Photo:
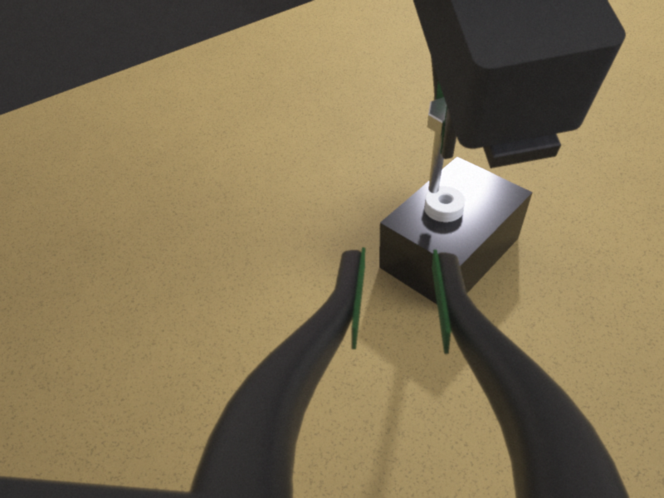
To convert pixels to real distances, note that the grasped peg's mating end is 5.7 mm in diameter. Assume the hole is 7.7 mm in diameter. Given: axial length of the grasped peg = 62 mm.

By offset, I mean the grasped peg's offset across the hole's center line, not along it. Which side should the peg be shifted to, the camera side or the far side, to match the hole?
The far side, 2 mm.
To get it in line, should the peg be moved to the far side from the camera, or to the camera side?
To the far side from the camera, 2 mm.
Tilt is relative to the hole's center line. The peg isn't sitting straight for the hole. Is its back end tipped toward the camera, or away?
Toward
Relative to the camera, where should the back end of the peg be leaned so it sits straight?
Away from the camera
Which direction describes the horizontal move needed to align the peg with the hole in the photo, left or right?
Right
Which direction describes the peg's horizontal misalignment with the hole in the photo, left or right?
Left
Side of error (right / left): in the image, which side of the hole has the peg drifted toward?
Left
